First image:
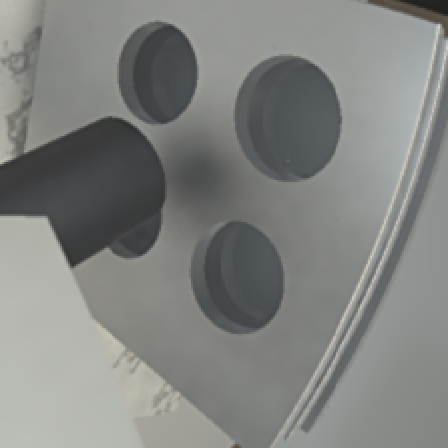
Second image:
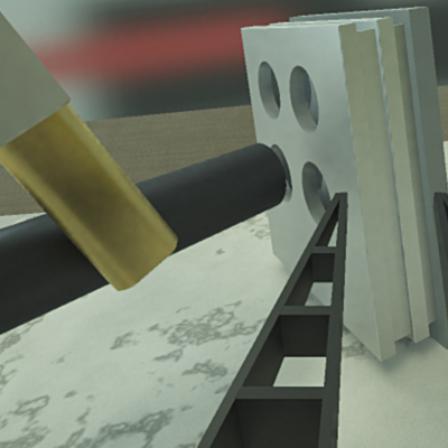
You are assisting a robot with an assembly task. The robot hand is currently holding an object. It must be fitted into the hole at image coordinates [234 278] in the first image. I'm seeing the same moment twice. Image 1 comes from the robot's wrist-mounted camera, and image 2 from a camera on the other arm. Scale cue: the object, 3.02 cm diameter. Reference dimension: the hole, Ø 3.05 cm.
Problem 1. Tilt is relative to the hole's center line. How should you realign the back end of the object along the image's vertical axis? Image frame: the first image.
Tilt it up

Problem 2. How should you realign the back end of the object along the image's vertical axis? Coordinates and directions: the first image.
Tilt it up

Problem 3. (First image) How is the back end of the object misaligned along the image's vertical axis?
Tilted down

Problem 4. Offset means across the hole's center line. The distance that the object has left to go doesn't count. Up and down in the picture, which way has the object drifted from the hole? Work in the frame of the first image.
Up

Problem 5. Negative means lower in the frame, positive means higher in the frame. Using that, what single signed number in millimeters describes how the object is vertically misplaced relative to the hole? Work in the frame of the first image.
+33.5 mm

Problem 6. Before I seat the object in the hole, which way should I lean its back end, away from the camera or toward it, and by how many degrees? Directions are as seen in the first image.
Toward the camera, by 10 degrees.

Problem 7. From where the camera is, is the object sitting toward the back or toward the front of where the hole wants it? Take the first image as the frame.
back

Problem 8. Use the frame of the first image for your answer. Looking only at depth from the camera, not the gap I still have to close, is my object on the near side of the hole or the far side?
It's on the far side.

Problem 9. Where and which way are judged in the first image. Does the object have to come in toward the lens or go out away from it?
in
